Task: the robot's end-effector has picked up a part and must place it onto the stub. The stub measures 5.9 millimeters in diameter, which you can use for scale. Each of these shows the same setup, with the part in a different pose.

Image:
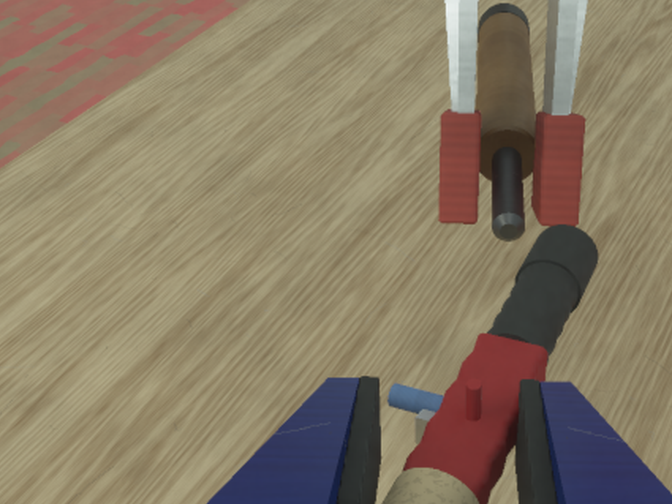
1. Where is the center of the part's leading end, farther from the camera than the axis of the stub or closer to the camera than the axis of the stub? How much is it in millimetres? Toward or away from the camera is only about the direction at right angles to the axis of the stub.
Closer, 2 mm
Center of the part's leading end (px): [566, 252]
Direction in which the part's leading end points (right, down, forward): [0.36, -0.59, 0.72]

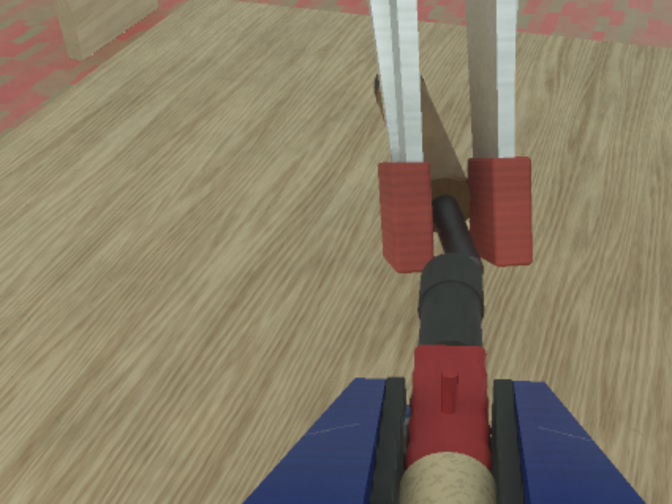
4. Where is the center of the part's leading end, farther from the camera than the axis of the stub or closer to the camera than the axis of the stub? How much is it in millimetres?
Closer, 2 mm
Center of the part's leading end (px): [451, 280]
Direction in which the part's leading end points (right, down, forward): [0.02, -0.50, 0.87]

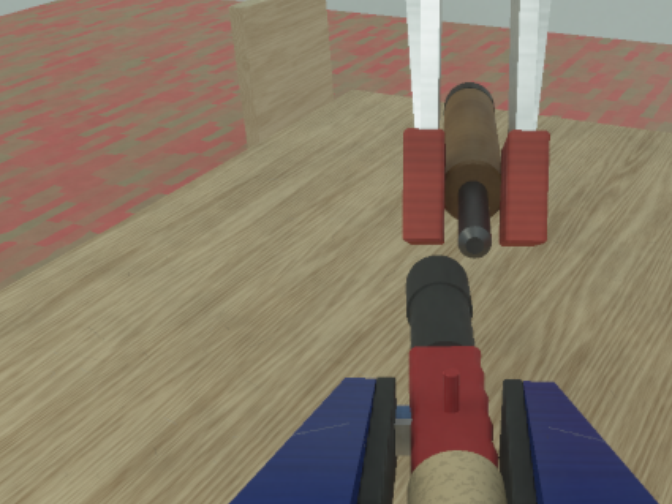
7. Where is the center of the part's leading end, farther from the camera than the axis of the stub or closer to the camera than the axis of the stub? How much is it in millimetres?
Farther, 6 mm
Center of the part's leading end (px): [437, 283]
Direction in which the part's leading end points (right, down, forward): [-0.04, -0.49, 0.87]

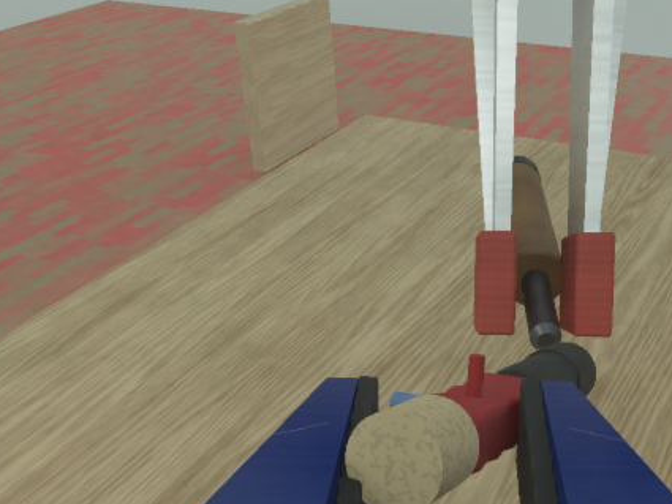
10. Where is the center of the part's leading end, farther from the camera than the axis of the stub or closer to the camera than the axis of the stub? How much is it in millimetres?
Farther, 2 mm
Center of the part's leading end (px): [566, 372]
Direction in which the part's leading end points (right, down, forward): [0.39, -0.13, 0.91]

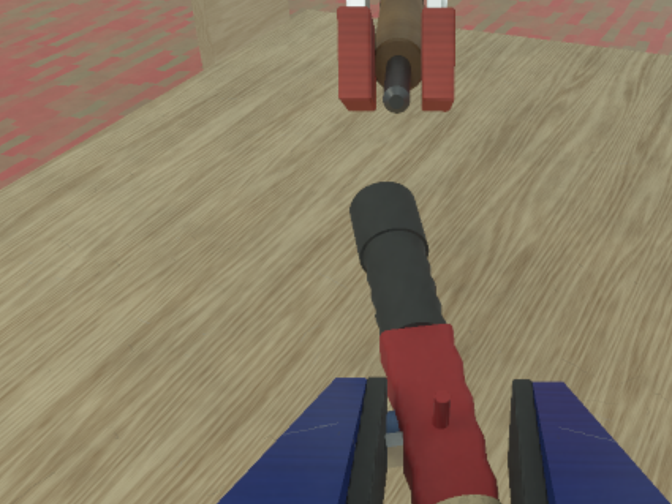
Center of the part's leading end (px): [382, 207]
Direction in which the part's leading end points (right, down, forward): [-0.20, -0.75, 0.63]

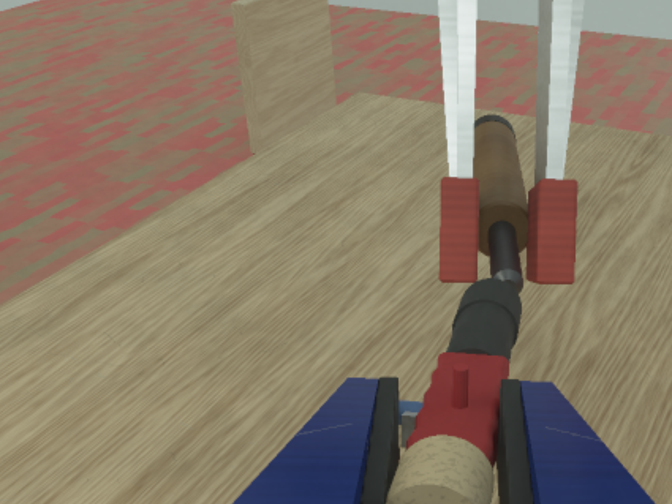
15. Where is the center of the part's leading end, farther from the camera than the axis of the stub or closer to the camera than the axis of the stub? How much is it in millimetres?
0 mm
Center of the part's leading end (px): [491, 307]
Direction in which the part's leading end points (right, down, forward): [0.14, -0.39, 0.91]

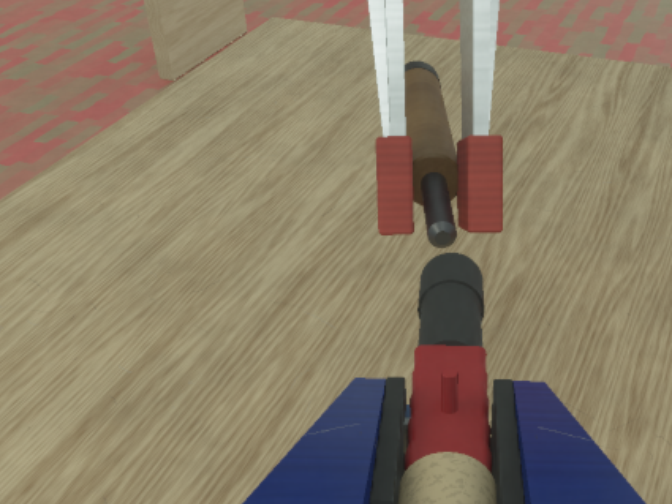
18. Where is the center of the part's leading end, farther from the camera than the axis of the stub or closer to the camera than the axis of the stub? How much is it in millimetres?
Closer, 4 mm
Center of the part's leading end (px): [451, 280]
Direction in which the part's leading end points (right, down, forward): [0.02, -0.50, 0.87]
